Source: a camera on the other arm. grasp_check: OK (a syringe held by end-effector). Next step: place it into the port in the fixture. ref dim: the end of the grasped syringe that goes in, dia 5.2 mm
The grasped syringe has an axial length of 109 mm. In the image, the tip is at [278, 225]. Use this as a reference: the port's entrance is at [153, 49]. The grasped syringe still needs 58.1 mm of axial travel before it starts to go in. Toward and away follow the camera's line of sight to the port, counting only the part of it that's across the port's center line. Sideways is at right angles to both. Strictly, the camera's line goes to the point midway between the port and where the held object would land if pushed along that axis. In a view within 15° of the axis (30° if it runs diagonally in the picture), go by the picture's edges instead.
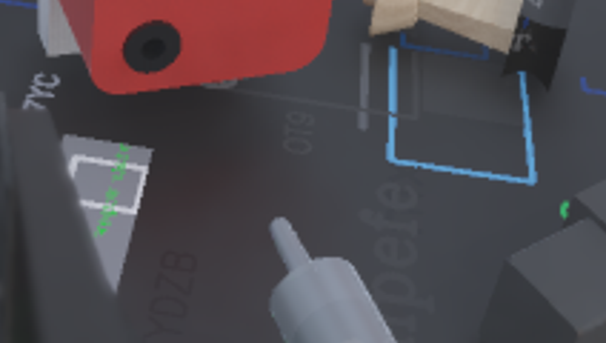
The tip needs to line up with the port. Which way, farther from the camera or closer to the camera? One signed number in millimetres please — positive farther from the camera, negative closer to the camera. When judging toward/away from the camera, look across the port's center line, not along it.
-5.6
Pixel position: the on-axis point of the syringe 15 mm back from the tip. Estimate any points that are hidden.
[306, 279]
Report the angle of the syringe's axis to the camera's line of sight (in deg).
51
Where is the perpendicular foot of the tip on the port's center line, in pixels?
[240, 224]
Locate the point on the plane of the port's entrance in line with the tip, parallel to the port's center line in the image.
[187, 52]
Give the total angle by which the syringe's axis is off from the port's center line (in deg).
1
